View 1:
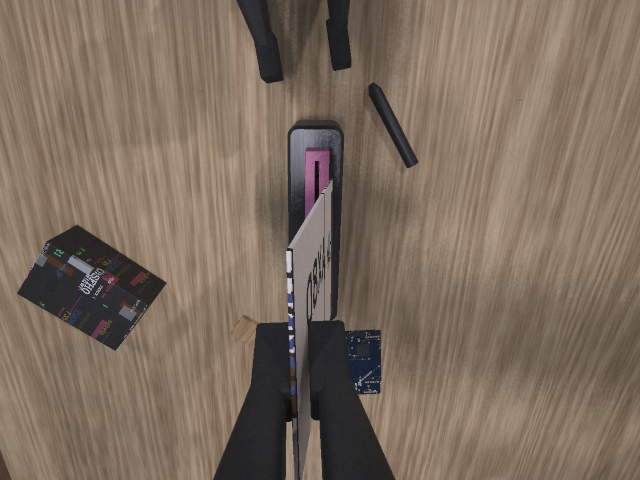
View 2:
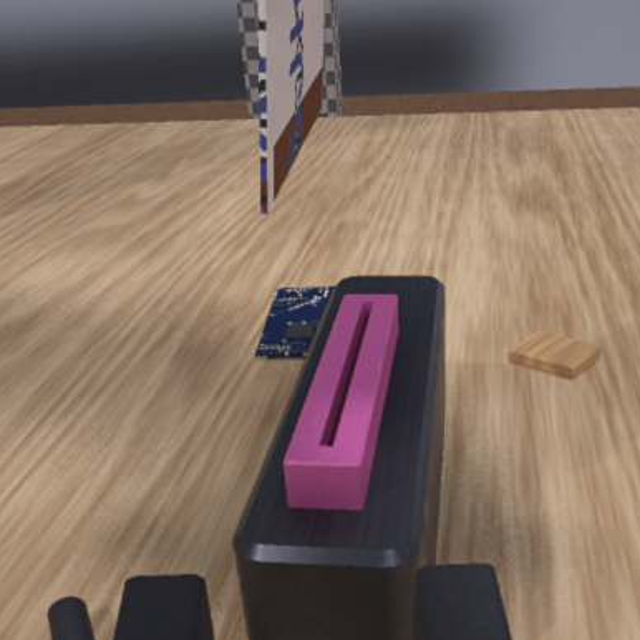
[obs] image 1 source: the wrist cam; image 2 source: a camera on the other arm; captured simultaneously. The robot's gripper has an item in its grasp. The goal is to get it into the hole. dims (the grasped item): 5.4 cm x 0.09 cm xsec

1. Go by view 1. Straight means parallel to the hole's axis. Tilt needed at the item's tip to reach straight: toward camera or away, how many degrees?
Toward, 4°
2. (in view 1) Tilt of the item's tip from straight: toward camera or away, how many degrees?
Away, 4°
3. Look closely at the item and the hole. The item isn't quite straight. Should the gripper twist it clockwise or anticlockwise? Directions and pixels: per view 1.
clockwise
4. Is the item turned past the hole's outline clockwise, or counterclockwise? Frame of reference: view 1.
counterclockwise
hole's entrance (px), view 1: [316, 217]
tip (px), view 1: [331, 246]
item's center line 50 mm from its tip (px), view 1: [316, 302]
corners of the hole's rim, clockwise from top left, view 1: [314, 161], [319, 161], [317, 268], [313, 268]
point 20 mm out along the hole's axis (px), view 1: [315, 231]
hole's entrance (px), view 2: [350, 362]
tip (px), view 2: [296, 152]
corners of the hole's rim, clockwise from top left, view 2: [363, 302], [373, 302], [333, 445], [319, 444]
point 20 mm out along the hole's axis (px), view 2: [344, 254]
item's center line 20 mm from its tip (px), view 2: [298, 13]
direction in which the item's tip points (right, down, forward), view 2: [-0.04, 0.83, 0.55]
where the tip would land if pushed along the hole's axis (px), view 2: [314, 362]
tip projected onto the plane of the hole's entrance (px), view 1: [329, 218]
